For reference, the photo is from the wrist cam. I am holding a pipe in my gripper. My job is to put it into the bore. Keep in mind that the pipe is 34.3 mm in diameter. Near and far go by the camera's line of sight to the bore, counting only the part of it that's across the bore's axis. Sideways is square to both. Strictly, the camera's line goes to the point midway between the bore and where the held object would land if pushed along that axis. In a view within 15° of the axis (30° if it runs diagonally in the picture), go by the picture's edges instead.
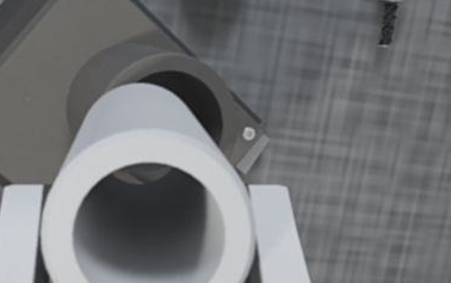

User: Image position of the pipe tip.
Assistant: [139, 142]

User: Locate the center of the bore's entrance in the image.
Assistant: [168, 129]

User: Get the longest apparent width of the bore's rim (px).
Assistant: 118 px

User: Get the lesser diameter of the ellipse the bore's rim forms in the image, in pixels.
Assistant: 109 px

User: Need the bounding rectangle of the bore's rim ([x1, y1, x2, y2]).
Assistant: [111, 70, 222, 186]

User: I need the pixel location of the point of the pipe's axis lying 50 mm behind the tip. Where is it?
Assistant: [142, 175]

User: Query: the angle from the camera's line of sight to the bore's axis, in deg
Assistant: 22°

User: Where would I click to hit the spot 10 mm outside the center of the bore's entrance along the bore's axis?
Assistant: [178, 135]

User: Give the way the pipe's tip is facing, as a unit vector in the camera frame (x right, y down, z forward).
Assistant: [0.00, -0.16, 0.99]

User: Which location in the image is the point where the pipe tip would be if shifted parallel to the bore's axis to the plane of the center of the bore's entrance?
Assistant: [128, 135]

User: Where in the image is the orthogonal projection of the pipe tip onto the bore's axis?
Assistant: [180, 136]

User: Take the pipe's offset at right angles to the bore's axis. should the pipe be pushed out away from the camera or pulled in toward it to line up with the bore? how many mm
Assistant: pushed out away from the camera, 9.9 mm

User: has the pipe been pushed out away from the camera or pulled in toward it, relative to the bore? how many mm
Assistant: pulled in toward the camera, 9.9 mm

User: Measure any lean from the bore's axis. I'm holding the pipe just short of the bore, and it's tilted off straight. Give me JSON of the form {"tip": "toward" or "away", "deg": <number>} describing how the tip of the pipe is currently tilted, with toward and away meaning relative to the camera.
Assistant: {"tip": "away", "deg": 15}

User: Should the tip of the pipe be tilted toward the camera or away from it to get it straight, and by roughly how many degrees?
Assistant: Toward the camera, 15°

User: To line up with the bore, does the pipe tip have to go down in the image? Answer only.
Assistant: No

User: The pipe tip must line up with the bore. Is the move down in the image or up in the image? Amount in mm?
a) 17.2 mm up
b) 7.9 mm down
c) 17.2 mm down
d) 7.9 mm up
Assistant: d
